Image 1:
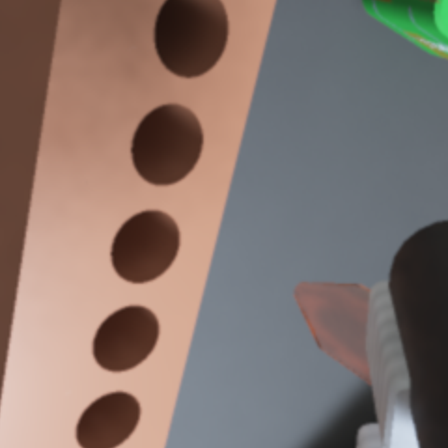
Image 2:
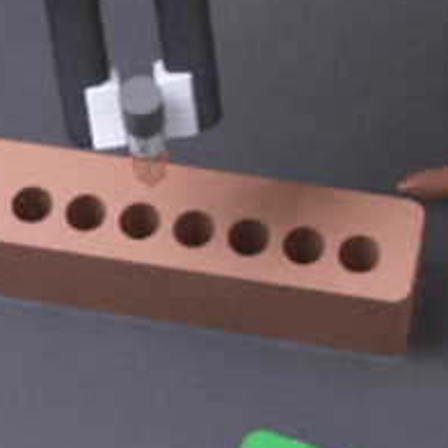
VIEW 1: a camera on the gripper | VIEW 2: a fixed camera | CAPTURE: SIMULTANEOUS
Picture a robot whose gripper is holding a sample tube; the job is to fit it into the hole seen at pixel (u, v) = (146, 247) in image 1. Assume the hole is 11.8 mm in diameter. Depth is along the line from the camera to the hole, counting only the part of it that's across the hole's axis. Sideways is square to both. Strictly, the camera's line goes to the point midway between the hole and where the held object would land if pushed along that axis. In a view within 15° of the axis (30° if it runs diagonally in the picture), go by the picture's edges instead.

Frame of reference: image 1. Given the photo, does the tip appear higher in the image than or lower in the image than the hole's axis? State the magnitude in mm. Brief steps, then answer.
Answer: Tip at (300, 290), hole at (146, 247)
Gap along the axis ≈ 29.4 mm
Pushed straight in, it lands at (175, 207)
Its miss has a component of 48.9 px toward the top of the picture
Scale that way ≈ 6.74 px/mm
Offset = 48.9 / 6.74 = 7.3 mm
=> Higher, 7.3 mm

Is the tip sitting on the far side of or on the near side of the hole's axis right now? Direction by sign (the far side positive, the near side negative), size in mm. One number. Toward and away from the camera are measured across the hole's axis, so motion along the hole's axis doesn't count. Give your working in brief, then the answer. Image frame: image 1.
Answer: Image 1: tip at (300, 290), hole at (146, 247)
Image 2: tip at (152, 183), hole at (139, 220)
Let g be the gap along the axis, d the offset away from image 1's camera, and s the offset downward in image 1
s ≈ -7.3 mm
In image 1 it looks 18.0 mm out along the axis: 0.62 g + 0.79 d + 0.04 s = 18.0
In image 2 it looks 9.3 mm out along the axis: 0.48 g - 0.6 d + 0.64 s = 9.3
Solving: g = 29.3 mm, d = 0.2 mm
=> 0.2

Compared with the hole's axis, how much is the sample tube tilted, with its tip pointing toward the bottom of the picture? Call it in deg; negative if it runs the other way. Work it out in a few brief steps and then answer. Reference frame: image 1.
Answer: Tip at (300, 290)
10 mm back along its center line: (355, 326)
If it were straight, that would be at (355, 326)
The difference has a component of 0.0 px toward the bottom of the picture
At about 8.7 px/mm, that's 0.0 / 8.7 = 0.0 mm
Its back end leans asin(0.0 / 10) = 0° that way
=> 0

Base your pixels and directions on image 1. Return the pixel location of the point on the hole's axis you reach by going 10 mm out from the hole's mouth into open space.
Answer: (182, 274)

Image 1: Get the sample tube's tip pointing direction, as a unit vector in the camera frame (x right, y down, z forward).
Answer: [-0.61, -0.46, 0.65]

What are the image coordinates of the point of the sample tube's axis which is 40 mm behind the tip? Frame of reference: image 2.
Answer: (141, 103)

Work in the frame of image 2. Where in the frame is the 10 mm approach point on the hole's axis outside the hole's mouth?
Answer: (136, 203)

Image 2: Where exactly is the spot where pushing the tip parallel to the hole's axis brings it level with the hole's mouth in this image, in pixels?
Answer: (159, 235)
